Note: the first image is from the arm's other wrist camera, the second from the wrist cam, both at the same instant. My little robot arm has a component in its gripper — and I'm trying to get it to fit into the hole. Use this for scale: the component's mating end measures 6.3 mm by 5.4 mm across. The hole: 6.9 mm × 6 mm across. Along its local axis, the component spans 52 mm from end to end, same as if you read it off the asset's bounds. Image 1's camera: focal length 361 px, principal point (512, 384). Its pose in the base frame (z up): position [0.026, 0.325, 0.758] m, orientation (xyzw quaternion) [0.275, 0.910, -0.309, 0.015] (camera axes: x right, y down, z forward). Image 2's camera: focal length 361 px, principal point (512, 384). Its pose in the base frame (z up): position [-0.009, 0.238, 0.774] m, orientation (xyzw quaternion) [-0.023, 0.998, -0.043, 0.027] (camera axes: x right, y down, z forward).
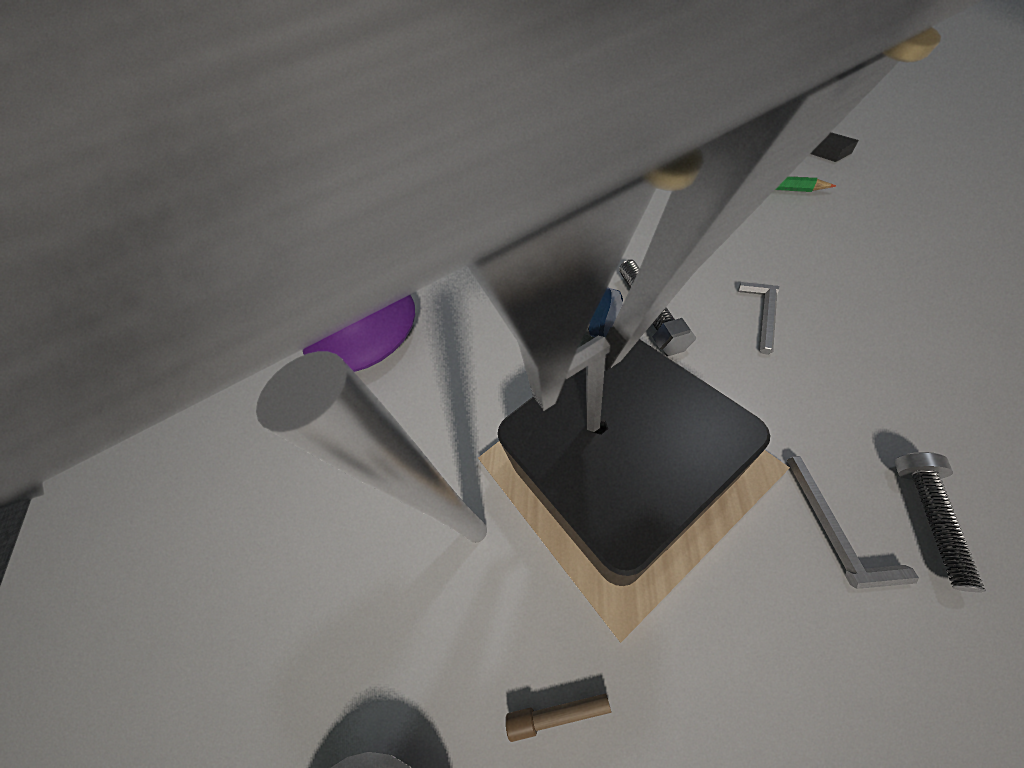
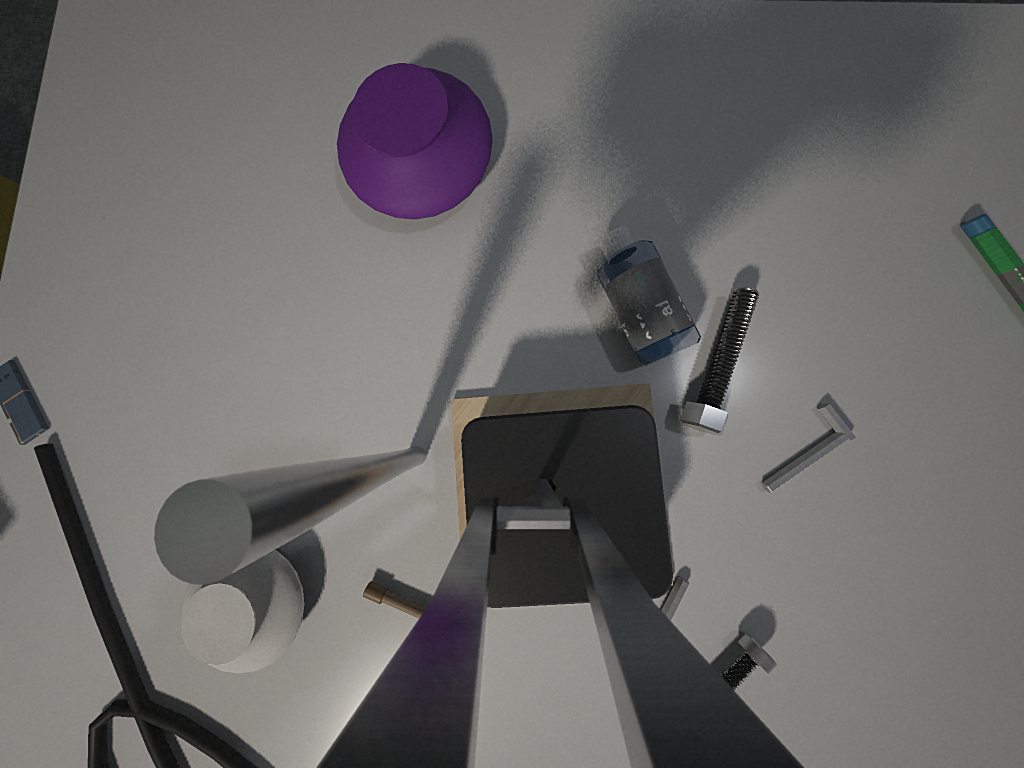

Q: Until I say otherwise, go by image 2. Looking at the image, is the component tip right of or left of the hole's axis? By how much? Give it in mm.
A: 2.2 mm left

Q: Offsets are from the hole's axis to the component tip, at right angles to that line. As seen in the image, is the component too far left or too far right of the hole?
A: Too far left

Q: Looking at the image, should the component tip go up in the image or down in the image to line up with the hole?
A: down
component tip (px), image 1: (592, 426)
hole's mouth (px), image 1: (598, 426)
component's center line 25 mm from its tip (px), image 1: (594, 392)
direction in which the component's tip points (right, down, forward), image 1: [0.16, 0.58, 0.80]
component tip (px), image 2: (542, 485)
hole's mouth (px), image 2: (548, 487)
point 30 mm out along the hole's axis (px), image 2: (552, 505)
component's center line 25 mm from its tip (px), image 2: (548, 498)
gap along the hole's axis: 1.1 mm
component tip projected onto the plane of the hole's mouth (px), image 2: (542, 484)
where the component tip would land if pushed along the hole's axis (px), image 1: (592, 427)

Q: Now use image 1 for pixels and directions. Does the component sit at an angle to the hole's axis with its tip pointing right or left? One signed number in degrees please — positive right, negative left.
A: -2

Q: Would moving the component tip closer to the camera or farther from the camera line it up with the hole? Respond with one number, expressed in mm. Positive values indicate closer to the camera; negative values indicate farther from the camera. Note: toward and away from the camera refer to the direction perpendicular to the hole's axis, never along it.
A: -0.4

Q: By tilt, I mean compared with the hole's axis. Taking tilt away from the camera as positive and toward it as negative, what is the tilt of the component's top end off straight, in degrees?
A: +2°

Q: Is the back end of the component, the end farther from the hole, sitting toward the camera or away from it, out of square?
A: Away from it
